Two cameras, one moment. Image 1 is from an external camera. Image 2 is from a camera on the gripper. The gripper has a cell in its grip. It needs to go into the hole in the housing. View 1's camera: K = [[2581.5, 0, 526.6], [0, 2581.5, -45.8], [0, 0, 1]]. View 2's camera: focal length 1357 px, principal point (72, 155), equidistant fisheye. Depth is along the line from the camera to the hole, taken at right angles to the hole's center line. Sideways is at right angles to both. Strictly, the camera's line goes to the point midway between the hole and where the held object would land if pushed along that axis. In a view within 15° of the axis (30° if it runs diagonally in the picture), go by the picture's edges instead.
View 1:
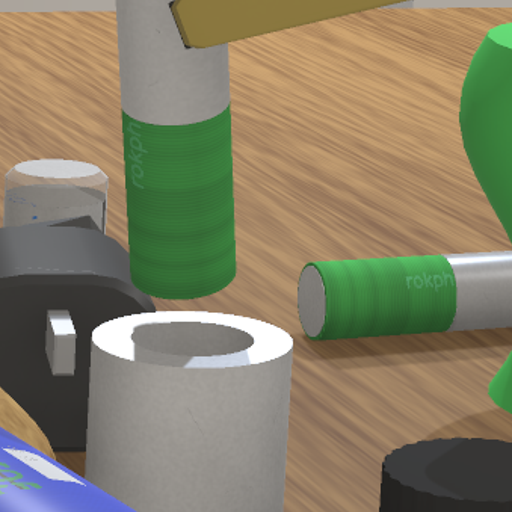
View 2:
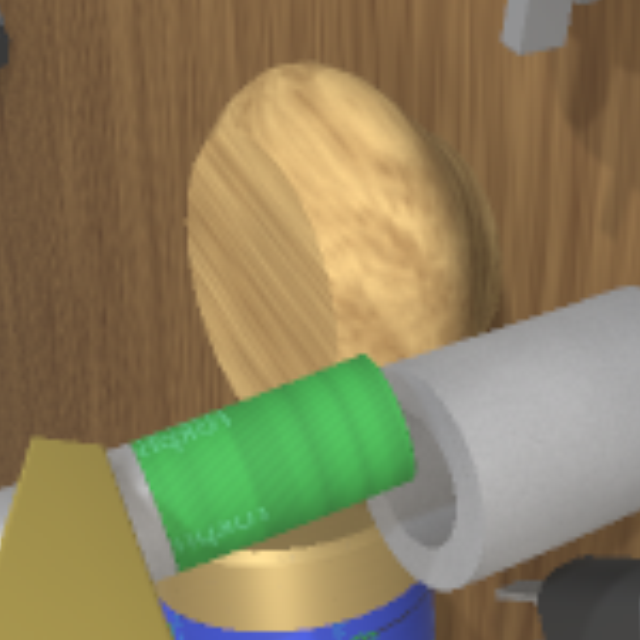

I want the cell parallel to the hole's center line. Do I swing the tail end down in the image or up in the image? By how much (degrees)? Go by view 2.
3° up
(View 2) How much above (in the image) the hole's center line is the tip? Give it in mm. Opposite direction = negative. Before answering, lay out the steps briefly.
Tip at (388, 416), hole at (414, 479)
Gap along the axis ≈ 7.1 mm
Pushed straight in, it lands at (431, 402)
Its miss has a component of 67.2 px up in the image
Scale that way ≈ 7.14 px/mm
Offset = 67.2 / 7.14 = 9.4 mm
Answer: 9.4
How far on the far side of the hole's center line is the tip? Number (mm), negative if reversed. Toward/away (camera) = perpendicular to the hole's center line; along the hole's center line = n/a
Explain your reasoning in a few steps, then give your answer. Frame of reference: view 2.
View 2: tip at (388, 416), hole at (414, 479)
View 1: tip at (183, 274), hole at (192, 338)
Let g be the gap along the axis, d the offset away from view 2's camera, and s the offset downward in view 2
s ≈ -9.4 mm
In view 2 it looks 0.6 mm out along the axis: 0.88 g + 0.48 d + 0.01 s = 0.6
In view 1 it looks 10.9 mm out along the axis: 0.96 g - 0.24 d - 0.14 s = 10.9
Solving: g = 7.1 mm, d = -11.6 mm
Answer: -11.6
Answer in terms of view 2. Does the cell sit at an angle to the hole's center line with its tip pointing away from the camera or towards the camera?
towards
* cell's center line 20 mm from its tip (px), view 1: (178, 172)
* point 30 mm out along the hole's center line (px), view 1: (202, 164)
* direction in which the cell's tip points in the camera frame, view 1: [-0.01, 0.92, 0.38]
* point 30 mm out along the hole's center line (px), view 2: (226, 544)
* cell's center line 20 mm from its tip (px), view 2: (249, 472)
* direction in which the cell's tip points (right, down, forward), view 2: [0.94, -0.33, 0.08]
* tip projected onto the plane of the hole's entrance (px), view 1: (181, 314)
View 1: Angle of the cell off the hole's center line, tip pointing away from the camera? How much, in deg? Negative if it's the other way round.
15
